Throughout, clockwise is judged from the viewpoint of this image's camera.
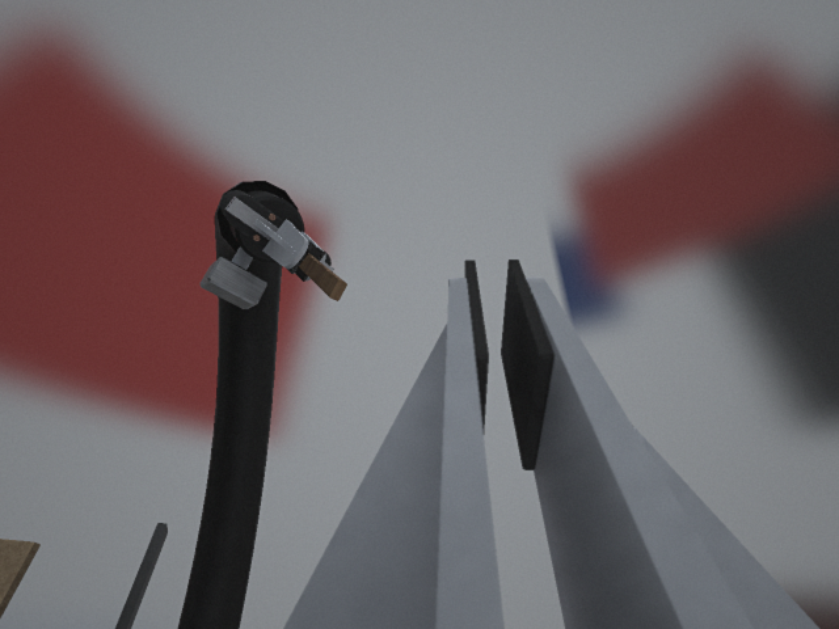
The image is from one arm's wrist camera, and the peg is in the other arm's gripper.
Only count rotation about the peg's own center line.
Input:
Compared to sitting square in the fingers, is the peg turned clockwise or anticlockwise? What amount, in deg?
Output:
9° anticlockwise
